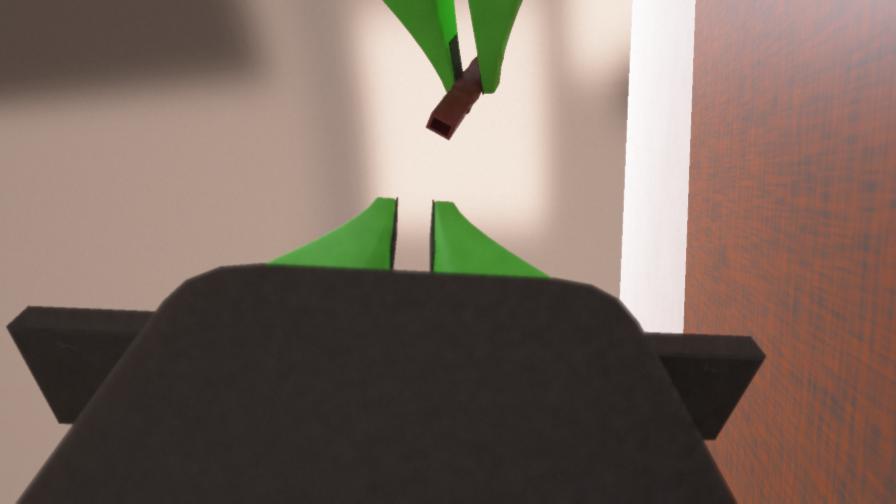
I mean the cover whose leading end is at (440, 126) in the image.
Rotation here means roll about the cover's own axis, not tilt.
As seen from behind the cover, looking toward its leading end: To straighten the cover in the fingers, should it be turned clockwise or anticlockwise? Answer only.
clockwise
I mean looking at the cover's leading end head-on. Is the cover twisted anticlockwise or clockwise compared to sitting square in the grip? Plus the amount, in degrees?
32 degrees clockwise
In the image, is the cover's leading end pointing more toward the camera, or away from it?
toward
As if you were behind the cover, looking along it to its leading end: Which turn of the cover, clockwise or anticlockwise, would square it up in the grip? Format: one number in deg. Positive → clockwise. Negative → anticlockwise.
32
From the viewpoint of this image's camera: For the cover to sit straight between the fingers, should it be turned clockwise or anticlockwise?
anticlockwise
